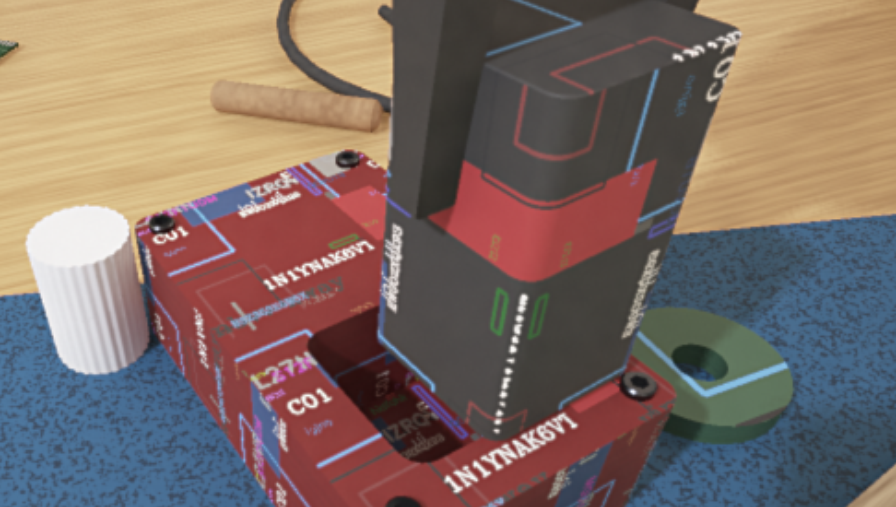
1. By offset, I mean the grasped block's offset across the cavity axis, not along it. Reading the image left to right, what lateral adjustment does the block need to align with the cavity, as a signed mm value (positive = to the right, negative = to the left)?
-10.1 mm
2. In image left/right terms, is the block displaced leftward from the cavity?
No
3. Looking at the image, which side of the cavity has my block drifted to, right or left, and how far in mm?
Right, 10.1 mm
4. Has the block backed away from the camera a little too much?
Yes
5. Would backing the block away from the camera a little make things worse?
Yes
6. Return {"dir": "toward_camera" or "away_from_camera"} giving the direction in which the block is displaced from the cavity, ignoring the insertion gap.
{"dir": "away_from_camera"}
